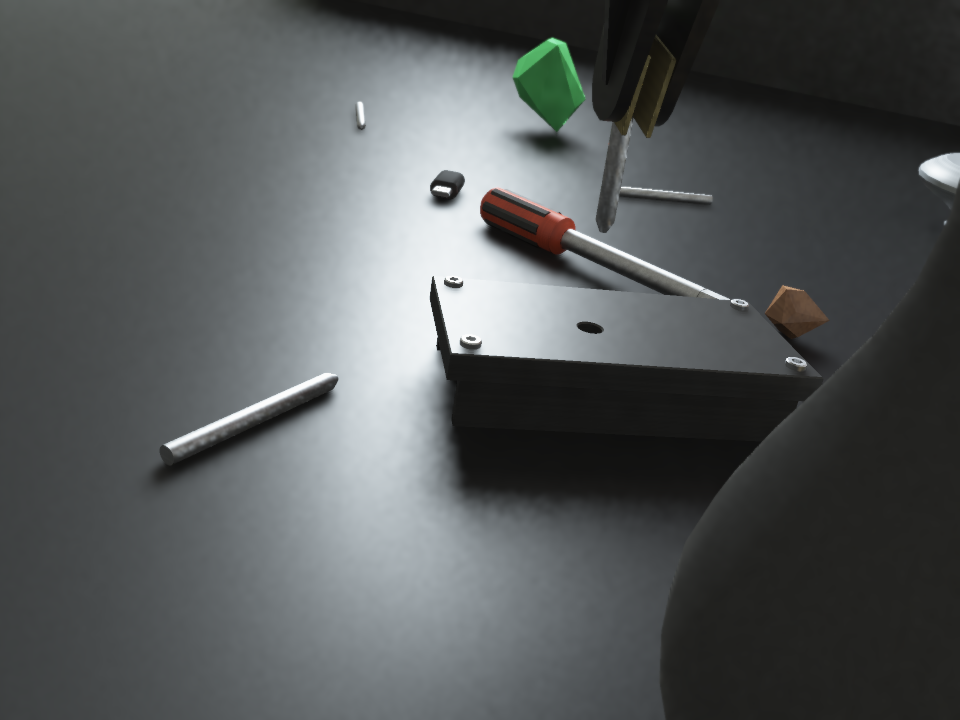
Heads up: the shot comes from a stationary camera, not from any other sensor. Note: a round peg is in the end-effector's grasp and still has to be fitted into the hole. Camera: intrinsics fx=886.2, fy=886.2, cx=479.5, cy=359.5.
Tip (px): (603, 231)
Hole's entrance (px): (590, 327)
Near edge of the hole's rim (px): (589, 332)
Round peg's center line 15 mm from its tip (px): (613, 171)
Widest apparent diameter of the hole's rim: 25 px
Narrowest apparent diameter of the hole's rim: 10 px
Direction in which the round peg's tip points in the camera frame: [-0.12, 0.92, 0.38]
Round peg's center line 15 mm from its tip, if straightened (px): (615, 172)
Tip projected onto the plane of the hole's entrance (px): (581, 333)

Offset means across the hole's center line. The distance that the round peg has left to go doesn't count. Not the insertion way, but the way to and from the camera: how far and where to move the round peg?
5.0 mm farther from the camera

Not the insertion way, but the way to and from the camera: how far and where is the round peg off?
5.0 mm too close to the camera

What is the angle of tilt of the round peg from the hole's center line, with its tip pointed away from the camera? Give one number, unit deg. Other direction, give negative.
-4
